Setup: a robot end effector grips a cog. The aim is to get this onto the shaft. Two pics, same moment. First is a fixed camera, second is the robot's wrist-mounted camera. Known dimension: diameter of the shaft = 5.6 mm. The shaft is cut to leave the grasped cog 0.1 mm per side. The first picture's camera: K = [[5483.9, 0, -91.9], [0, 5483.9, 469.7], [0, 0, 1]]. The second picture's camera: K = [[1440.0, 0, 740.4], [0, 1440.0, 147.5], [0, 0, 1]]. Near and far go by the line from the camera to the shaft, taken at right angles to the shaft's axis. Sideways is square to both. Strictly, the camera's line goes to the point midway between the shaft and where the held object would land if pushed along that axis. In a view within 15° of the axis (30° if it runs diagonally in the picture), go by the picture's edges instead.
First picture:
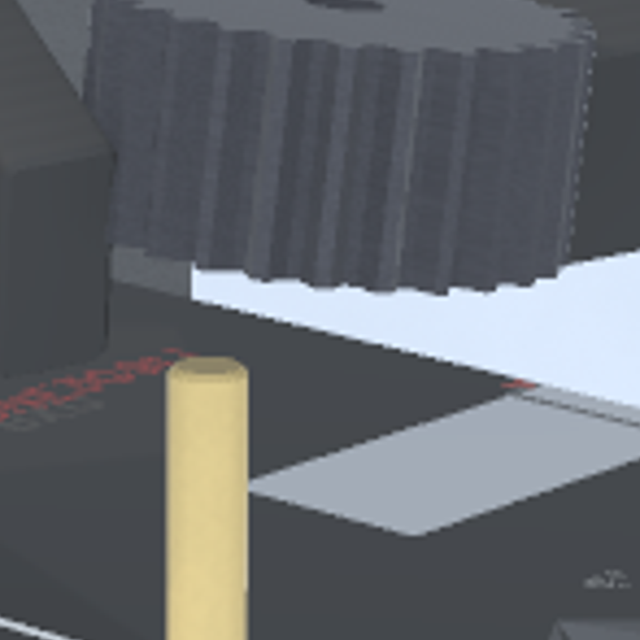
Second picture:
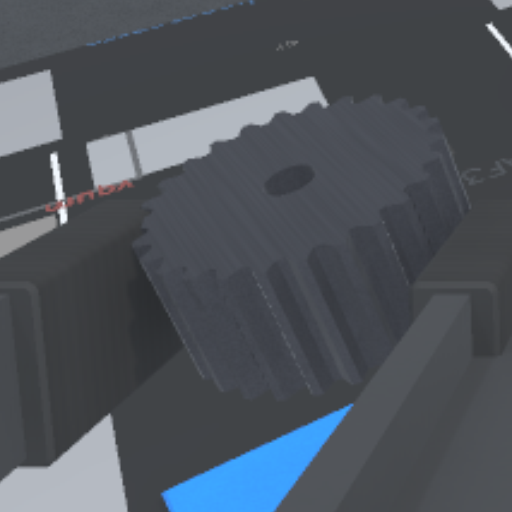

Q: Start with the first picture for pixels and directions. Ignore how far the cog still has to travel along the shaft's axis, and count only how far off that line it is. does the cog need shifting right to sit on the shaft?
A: no
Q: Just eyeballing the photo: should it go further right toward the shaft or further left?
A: It should go further left.
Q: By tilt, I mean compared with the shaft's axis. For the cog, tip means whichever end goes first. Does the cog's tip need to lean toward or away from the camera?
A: It needs to lean away from the camera.
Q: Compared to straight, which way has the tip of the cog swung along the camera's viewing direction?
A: Toward the camera
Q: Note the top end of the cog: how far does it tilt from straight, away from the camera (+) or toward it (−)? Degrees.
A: 3°
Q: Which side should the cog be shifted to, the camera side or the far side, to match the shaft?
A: The camera side, 3.7 mm.
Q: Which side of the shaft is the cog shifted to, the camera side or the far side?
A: The far side, 3.7 mm.
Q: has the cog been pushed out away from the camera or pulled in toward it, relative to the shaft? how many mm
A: pushed out away from the camera, 3.7 mm
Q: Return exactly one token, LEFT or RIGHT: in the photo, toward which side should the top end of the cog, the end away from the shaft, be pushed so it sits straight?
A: LEFT
